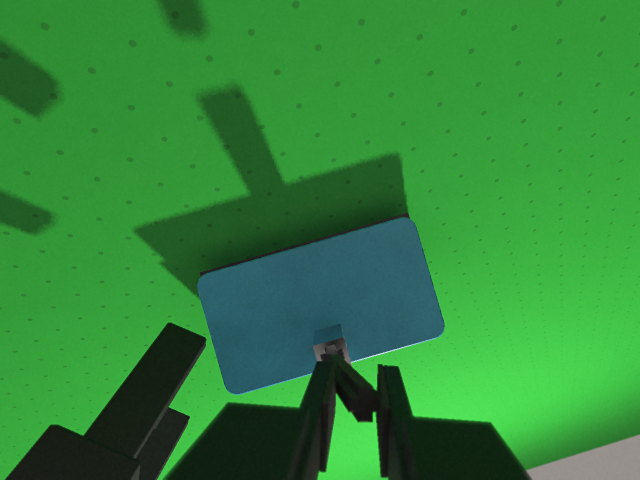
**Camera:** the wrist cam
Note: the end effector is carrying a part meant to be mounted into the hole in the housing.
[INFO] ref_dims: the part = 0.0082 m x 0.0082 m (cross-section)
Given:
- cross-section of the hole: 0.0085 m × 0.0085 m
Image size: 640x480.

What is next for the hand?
Tilt the part's rear end 7.0 degrees to the left and 5.6 degrees toward the bottom of the picture, pivoting on its tip. Turn it 18.3 degrees anticlockwise, as seen from its rear end. Then push it straight in.

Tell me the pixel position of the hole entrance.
(332, 356)

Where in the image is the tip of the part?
(333, 366)

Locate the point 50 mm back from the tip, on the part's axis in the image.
(363, 401)

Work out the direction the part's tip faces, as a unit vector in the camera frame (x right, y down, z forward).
[-0.11, 0.11, 0.99]

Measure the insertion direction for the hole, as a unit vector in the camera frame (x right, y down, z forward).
[0.01, 0.02, 1.00]

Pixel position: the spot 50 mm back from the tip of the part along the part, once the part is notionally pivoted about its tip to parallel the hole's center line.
(338, 422)

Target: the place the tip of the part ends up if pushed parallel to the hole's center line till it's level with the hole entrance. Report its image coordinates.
(332, 357)
